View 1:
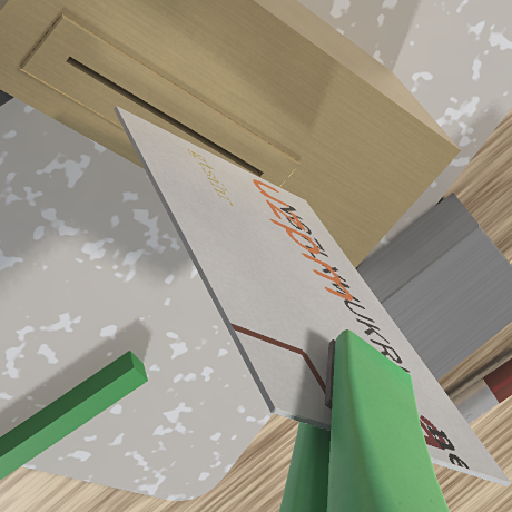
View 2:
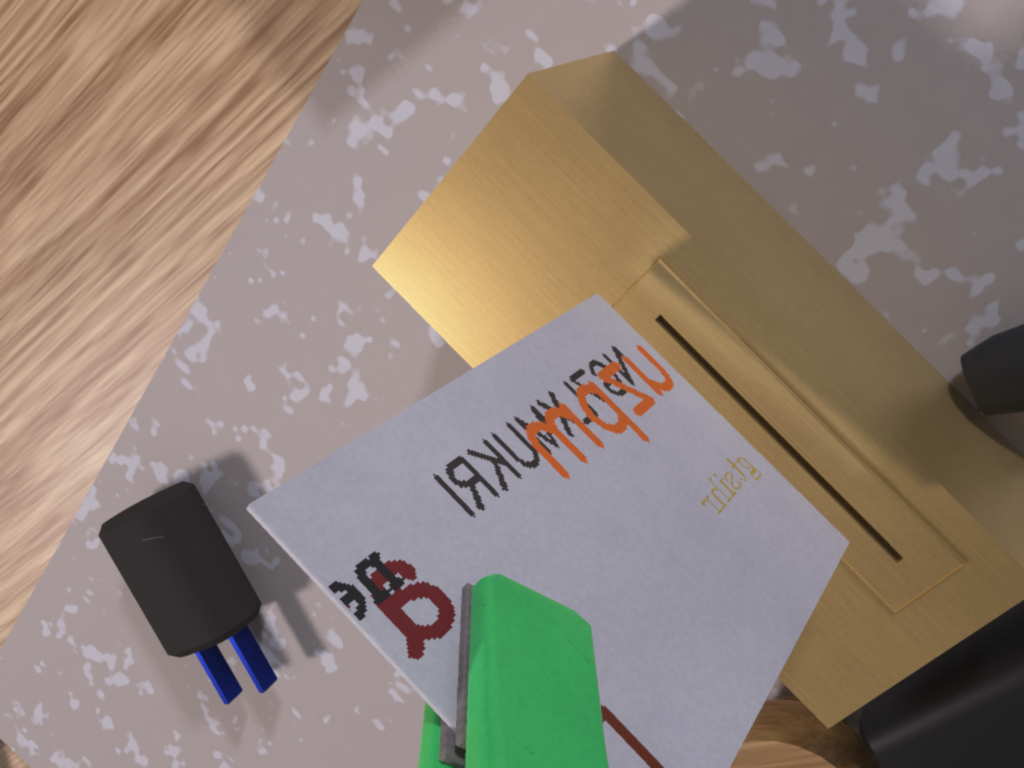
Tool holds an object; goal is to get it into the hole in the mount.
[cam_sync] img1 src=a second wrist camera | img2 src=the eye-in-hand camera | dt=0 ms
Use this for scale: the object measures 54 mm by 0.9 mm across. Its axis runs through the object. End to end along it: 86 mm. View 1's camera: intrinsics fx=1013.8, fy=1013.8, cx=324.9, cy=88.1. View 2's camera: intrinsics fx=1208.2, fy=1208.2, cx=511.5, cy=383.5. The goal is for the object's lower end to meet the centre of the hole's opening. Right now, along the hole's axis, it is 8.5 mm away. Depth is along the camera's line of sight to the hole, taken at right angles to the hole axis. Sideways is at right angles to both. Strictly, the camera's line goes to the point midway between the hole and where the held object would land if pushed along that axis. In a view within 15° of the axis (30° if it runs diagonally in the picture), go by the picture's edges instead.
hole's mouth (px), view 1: (171, 120)
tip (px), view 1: (216, 157)
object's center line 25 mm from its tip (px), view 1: (257, 222)
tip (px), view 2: (719, 416)
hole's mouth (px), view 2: (778, 438)
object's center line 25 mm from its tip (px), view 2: (663, 476)
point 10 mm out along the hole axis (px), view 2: (765, 461)
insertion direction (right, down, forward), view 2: [0.38, -0.32, 0.87]
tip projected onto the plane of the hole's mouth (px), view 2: (732, 398)
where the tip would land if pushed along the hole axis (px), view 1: (206, 137)

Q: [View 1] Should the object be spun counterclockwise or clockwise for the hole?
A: Clockwise

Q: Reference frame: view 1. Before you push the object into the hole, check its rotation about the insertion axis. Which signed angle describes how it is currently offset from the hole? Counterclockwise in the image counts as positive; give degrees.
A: +2.4°

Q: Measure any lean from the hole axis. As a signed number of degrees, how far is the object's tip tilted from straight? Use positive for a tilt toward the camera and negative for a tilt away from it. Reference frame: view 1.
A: +2.0°

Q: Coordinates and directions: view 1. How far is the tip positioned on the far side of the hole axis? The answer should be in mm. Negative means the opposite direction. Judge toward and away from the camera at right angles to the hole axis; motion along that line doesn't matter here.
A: 7.9

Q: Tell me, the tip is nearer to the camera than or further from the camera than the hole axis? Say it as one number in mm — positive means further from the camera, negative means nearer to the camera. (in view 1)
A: 7.9

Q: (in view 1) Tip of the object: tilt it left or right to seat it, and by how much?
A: Right by 4.2°

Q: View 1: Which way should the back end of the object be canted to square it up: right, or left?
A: It should be canted left.
